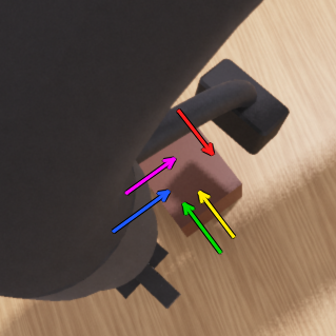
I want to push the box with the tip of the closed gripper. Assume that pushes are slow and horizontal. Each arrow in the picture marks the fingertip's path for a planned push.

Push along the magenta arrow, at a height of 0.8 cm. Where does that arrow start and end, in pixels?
From (126, 192) to (173, 159)

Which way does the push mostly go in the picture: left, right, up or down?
right

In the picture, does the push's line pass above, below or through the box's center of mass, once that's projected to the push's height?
Above it

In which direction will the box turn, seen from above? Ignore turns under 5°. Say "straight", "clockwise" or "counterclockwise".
clockwise
